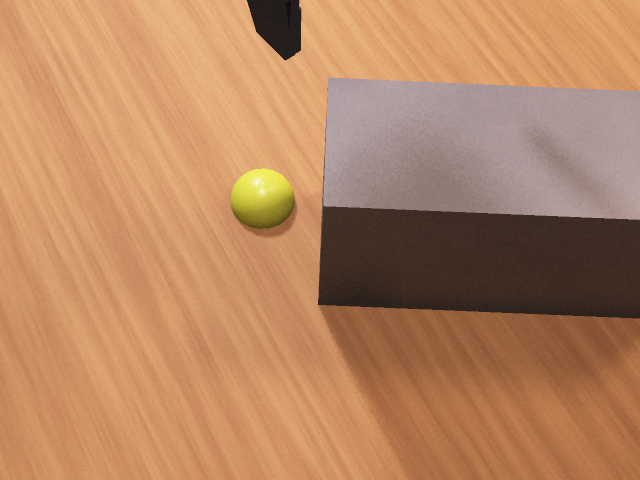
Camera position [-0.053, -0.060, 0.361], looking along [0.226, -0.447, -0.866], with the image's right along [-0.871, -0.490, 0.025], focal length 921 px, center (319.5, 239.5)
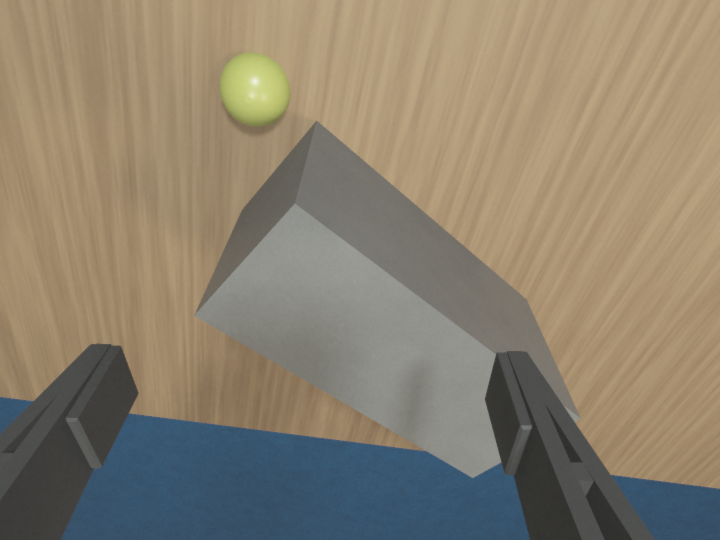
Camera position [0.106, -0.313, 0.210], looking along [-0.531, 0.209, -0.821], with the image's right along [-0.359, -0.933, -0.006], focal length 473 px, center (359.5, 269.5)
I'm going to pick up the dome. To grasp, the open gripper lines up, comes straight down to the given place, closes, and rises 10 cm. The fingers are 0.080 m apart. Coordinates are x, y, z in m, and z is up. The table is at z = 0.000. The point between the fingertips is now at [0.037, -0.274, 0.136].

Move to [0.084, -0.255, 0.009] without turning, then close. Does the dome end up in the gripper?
No.
